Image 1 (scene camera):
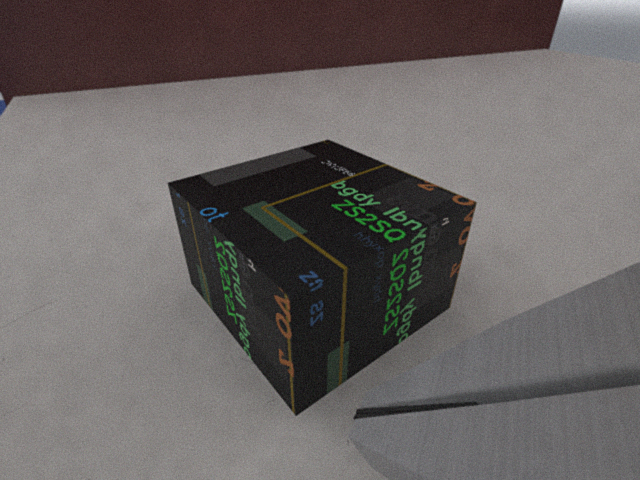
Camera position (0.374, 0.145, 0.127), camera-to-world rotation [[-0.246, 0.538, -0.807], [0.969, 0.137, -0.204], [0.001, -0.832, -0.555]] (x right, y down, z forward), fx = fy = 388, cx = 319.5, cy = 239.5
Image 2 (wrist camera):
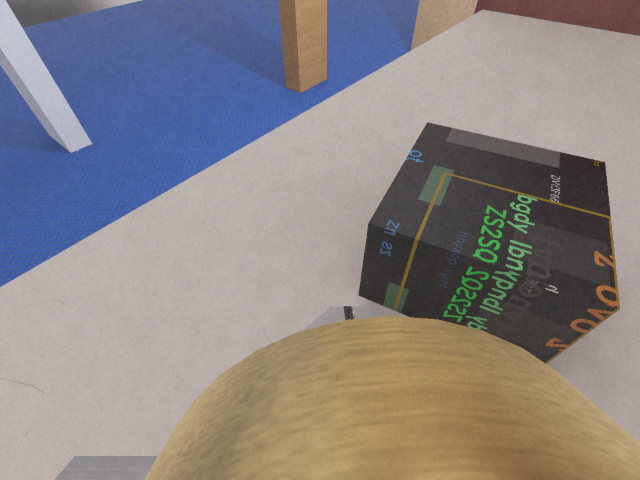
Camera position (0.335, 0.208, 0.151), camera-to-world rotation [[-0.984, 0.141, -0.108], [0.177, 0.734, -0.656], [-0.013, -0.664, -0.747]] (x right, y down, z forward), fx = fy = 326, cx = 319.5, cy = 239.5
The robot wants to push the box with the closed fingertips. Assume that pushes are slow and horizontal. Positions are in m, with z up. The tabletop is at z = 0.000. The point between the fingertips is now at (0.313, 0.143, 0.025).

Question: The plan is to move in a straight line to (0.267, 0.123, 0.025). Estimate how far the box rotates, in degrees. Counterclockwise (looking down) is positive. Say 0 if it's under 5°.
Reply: 0

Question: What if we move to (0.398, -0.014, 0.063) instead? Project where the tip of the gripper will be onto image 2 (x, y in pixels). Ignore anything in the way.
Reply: (160, 87)

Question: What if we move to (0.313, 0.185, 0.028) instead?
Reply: (376, 425)

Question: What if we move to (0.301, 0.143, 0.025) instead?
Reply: (375, 313)

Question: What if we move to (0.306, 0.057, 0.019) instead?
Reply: (324, 195)

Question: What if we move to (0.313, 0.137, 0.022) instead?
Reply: (343, 309)

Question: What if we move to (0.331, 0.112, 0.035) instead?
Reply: (294, 253)
